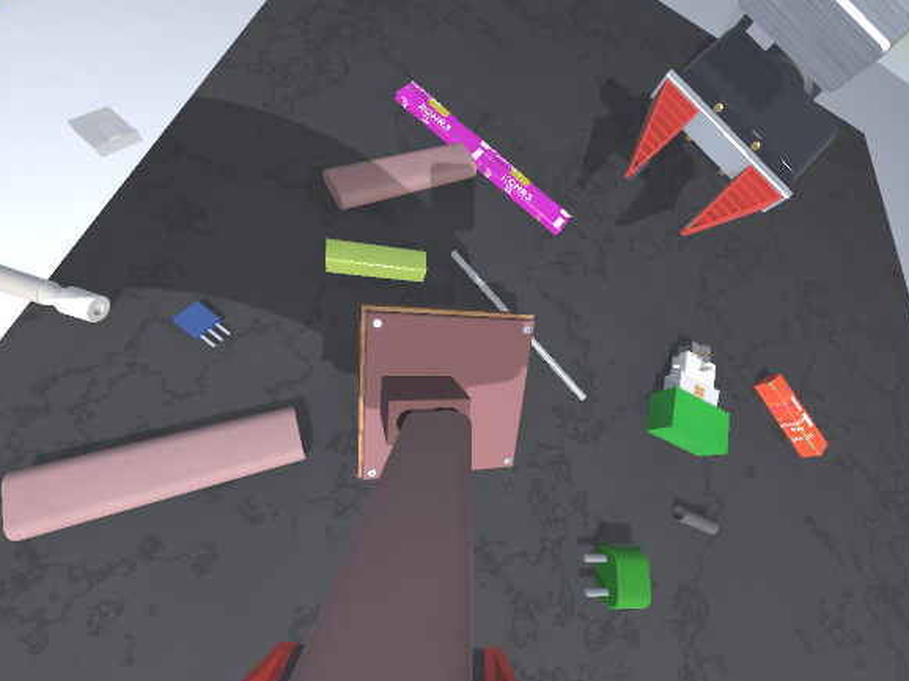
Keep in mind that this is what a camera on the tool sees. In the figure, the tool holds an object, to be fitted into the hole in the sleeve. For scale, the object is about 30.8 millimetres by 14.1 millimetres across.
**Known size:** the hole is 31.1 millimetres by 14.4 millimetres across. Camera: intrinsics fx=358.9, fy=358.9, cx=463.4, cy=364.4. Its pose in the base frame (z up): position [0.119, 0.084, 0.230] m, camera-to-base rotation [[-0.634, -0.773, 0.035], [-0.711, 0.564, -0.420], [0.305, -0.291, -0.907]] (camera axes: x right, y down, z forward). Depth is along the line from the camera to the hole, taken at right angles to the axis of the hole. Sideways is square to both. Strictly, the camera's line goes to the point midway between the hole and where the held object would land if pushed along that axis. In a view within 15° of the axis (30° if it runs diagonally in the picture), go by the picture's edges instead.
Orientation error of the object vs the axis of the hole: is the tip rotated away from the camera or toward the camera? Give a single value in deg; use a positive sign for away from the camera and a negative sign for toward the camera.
10

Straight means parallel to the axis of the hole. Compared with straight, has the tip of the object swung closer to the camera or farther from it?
farther
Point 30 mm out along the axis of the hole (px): (446, 454)

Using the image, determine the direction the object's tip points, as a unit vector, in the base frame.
[0.22, -0.57, -0.79]
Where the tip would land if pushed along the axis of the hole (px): (433, 418)
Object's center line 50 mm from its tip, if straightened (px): (474, 493)

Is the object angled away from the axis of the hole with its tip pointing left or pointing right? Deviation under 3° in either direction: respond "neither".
Right

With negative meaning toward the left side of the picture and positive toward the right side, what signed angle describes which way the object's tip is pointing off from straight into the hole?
+16°

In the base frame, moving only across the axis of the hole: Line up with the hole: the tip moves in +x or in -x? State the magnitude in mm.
+x, 0.1 mm

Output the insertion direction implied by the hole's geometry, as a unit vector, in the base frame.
[0.44, -0.33, -0.84]
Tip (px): (437, 426)
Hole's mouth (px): (429, 421)

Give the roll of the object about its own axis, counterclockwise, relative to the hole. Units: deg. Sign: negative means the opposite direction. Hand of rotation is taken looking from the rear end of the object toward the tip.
5

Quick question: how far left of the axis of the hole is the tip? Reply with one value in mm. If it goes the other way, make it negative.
-2.3

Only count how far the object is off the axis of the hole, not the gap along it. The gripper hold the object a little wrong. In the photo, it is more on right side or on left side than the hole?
Right side

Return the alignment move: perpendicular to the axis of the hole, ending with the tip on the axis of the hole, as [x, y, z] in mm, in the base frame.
[0.1, 2.2, -0.8]
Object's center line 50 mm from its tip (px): (423, 493)
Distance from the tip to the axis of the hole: 2.3 mm
